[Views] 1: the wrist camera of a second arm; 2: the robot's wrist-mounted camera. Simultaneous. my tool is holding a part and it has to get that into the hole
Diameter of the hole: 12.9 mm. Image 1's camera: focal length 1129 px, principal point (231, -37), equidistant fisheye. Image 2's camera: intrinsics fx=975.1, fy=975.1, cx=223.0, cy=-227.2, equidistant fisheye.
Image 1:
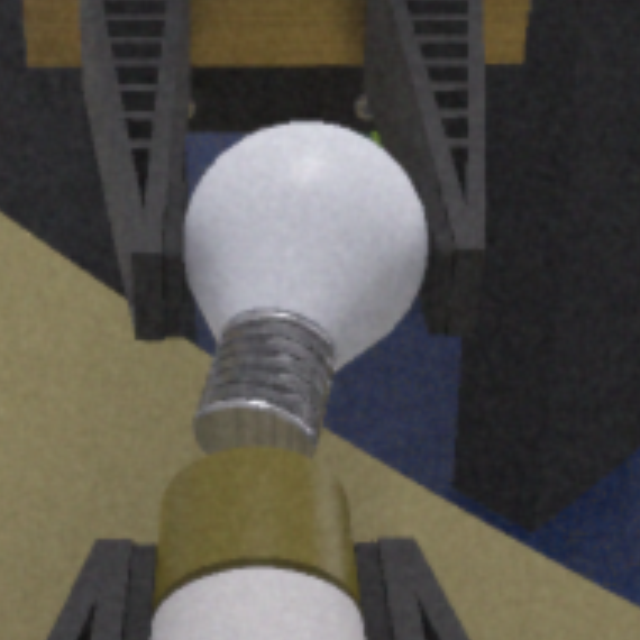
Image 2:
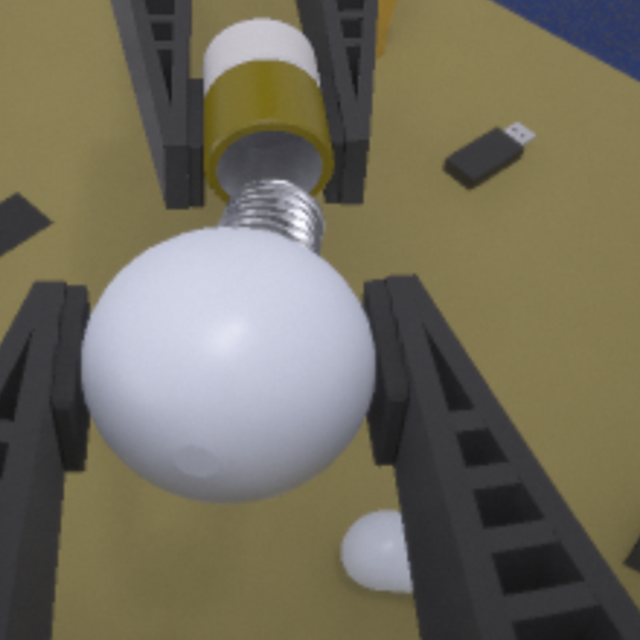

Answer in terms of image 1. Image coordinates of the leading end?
(252, 443)
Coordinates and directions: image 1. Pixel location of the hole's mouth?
(254, 511)
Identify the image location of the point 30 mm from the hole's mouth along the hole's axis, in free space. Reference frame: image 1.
(249, 316)
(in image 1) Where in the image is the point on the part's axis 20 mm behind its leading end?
(292, 292)
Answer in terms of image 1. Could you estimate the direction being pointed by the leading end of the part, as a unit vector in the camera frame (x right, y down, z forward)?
[-0.22, 0.49, -0.85]
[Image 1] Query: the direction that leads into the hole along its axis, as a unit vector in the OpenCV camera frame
[0.00, 0.29, -0.96]
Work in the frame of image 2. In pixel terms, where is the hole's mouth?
(269, 170)
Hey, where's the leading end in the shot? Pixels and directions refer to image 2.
(274, 220)
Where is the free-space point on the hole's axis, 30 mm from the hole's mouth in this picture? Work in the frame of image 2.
(287, 359)
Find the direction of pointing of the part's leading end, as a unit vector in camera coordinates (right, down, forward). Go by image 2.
[0.20, -0.08, 0.98]
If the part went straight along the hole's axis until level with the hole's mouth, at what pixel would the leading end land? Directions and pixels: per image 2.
(269, 170)
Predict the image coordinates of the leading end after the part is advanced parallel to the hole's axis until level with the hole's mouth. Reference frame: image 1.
(254, 511)
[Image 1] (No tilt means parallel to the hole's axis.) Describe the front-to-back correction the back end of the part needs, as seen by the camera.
Leaning away from the camera
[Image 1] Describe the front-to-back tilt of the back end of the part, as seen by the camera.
Leaning toward the camera
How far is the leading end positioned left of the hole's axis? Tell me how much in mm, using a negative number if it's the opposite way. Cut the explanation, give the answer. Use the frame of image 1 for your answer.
0
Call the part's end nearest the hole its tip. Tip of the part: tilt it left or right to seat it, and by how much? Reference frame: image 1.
Right by 13°
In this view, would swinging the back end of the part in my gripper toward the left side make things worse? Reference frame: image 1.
No
